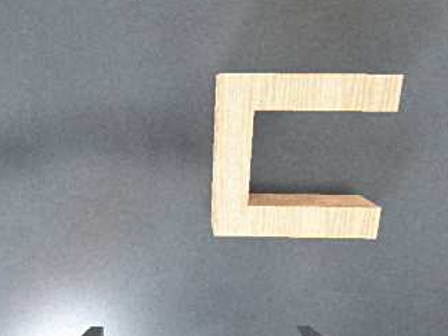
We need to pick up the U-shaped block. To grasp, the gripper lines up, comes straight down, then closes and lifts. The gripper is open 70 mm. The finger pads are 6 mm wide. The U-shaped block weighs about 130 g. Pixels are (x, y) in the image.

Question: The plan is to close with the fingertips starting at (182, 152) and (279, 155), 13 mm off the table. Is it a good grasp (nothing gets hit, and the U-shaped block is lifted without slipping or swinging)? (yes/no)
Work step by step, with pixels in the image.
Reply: Way in: clear.
The fingers overlap it by 20 mm from their tips.
Width at the pads: 21 mm
Once gripped, the pads press on it head-on.
Weight: about 130 g
Center of mass: (281, 155), 37 mm horizontally from the middle of where it's gripped
The pads can hold that.
Answer: yes
